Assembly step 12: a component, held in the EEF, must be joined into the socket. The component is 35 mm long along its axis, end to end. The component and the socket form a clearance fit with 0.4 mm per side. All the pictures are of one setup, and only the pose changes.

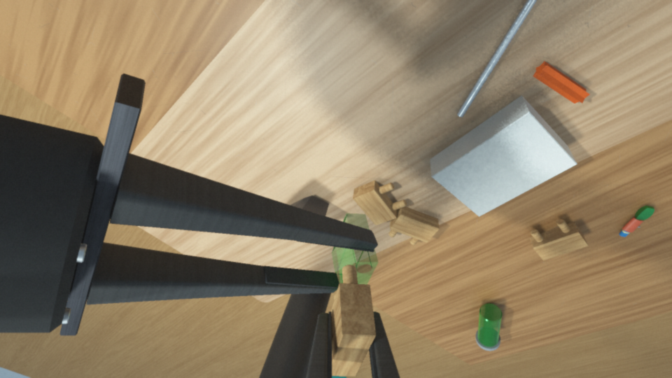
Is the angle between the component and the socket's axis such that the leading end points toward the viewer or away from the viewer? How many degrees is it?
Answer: 2° away
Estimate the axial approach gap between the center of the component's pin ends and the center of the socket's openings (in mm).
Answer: 1

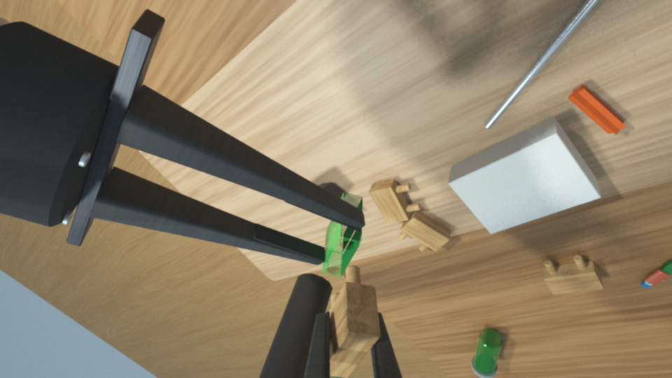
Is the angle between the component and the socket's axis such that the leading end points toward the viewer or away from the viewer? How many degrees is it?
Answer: 2° away
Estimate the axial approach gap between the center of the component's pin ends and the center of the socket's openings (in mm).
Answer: 13

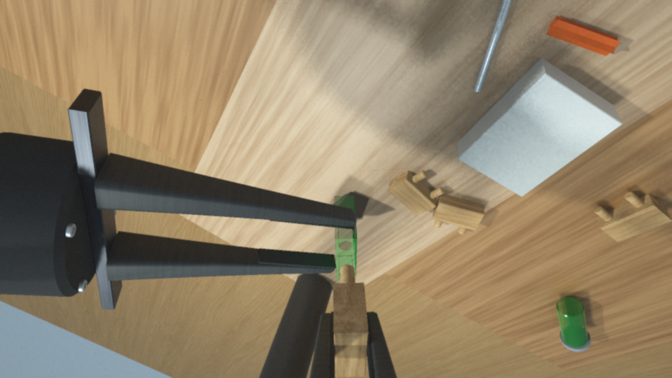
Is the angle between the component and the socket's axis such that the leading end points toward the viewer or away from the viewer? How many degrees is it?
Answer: 0°
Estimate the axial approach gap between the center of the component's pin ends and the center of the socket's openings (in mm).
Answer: 13
